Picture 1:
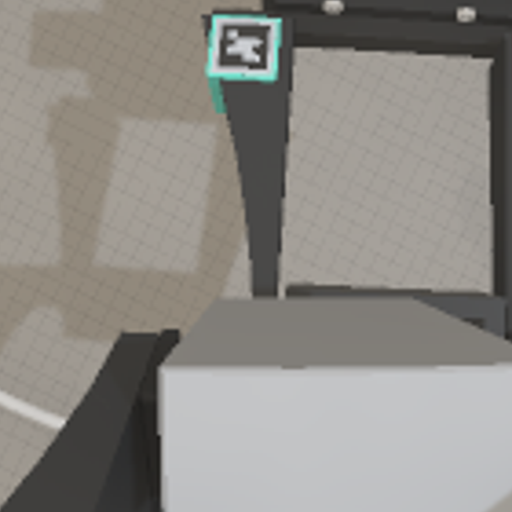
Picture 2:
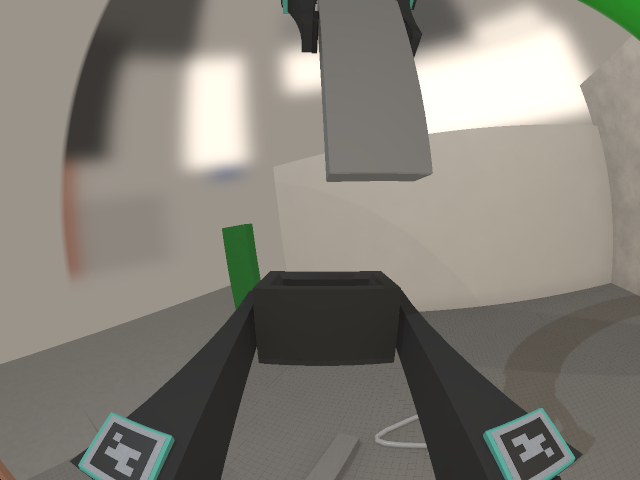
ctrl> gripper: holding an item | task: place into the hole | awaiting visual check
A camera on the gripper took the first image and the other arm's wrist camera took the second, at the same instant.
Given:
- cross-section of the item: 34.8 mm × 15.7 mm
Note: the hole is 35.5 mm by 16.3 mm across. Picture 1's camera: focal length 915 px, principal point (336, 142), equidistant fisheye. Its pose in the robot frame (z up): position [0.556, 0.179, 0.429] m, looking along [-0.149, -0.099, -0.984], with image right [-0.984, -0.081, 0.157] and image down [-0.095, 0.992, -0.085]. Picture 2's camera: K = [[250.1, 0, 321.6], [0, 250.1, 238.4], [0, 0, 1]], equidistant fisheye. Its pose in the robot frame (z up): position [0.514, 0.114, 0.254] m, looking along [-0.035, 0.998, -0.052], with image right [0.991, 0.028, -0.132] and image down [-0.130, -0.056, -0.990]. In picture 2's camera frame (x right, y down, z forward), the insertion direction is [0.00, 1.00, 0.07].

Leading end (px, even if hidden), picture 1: (314, 342)
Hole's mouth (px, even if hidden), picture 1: (393, 361)
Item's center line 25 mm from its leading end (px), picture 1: (322, 361)
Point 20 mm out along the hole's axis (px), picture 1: (401, 374)
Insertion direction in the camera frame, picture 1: [-0.03, 0.11, 0.99]
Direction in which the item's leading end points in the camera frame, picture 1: [-0.07, 0.10, 0.99]
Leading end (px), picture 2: (378, 177)
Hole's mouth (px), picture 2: (326, 279)
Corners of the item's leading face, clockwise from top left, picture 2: (331, 174), (431, 174), (414, 181), (327, 182)
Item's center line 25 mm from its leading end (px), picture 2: (372, 112)
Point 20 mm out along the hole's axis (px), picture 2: (326, 225)
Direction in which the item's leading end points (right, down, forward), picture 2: [0.05, 1.00, 0.06]
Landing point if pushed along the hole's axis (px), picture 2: (376, 283)
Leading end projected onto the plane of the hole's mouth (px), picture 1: (313, 323)
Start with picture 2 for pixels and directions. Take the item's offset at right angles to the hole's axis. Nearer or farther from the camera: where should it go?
farther
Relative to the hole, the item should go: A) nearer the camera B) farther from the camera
B
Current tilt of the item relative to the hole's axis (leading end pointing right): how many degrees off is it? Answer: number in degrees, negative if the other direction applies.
2.7
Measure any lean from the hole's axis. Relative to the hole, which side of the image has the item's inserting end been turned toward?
Right
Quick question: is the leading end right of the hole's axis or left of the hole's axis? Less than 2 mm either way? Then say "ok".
Right
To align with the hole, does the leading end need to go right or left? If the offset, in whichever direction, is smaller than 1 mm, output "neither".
Left
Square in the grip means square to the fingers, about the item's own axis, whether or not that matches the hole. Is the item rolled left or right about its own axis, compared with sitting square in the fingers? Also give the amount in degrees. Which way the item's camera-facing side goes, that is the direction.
Right, 0.2°
